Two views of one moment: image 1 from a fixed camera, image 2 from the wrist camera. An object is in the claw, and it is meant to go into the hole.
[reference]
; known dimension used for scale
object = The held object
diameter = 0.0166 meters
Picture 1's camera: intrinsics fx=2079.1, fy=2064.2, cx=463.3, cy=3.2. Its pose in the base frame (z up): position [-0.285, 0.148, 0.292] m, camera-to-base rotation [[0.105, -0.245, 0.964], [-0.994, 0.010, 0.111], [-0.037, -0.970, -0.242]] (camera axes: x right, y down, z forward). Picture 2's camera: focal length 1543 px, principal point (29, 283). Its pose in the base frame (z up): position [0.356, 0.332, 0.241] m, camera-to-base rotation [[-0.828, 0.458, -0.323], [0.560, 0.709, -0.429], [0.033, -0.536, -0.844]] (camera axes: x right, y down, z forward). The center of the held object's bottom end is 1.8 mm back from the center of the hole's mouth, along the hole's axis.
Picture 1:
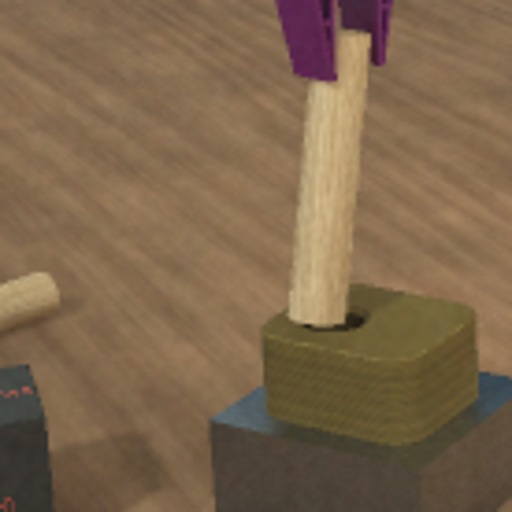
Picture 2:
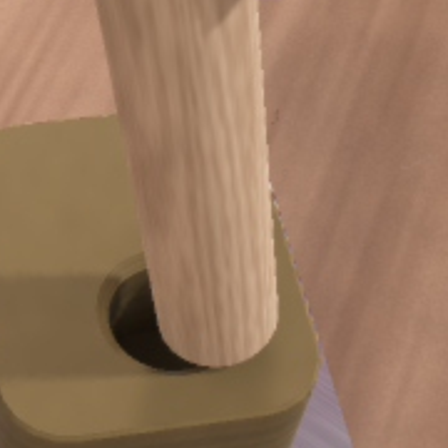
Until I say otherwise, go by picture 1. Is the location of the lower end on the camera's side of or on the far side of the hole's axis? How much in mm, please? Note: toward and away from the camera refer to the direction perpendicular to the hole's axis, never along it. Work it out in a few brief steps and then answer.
Picture 1: lower end at (316, 318), hole at (335, 318)
Picture 2: lower end at (217, 314), hole at (170, 310)
Let g be the gap along the axis, d the offset away from picture 1's camera, and s the offset to the right in picture 1
s ≈ -5.5 mm
In picture 1 it looks 0.4 mm out along the axis: 0.92 g + 0.38 d = 0.4
In picture 2 it looks 0.9 mm out along the axis: 0.53 g - 0.72 d + 0.45 s = 0.9
Solving: g = 1.8 mm, d = -3.3 mm
Answer: 3.3 mm to the camera's side
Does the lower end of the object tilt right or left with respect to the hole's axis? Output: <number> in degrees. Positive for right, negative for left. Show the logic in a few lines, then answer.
Lower end at (316, 318)
50 mm back along its center line: (331, 148)
If it were straight, that would be at (307, 154)
The difference has a component of 24.8 px right
At about 3.52 px/mm, that's 24.8 / 3.52 = 7.0 mm
Its tail end leans asin(7.0 / 50) = 8° that way, so its lower end points left
Answer: -8
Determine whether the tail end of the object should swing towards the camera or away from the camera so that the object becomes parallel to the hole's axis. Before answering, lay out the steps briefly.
If it were straight, the object would be seen about 68° from end-on
It's seen about 76° from end-on
Its tail end leans 76 - 68 = 8° away from the camera, so its lower end points towards the camera
Answer: towards
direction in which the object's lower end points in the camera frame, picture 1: [-0.09, 0.99, 0.09]
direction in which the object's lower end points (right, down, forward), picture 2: [0.17, 0.53, 0.83]
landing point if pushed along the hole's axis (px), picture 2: (215, 321)
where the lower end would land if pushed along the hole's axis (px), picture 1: (317, 323)
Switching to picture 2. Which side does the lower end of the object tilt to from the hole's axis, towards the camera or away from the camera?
away
